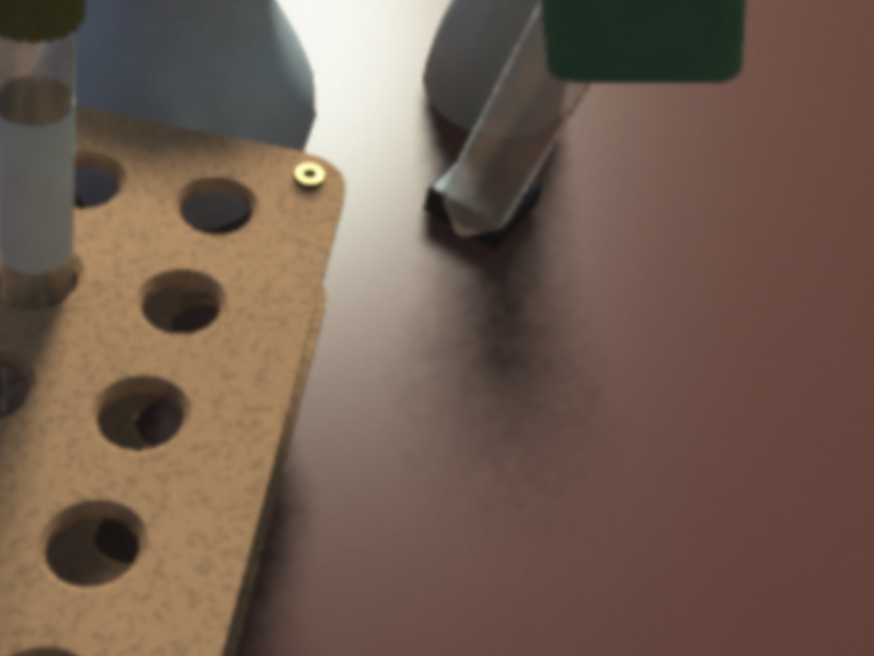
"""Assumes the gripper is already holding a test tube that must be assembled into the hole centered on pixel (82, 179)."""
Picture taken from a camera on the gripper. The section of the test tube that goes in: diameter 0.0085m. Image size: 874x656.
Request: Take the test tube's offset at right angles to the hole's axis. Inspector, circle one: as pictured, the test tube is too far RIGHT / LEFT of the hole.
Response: Right
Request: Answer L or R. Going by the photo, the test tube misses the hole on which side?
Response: R
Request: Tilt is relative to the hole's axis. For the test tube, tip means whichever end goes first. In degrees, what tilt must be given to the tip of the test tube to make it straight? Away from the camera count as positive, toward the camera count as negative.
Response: -17°
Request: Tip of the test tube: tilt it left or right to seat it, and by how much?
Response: Right by 4°
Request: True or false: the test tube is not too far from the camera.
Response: True
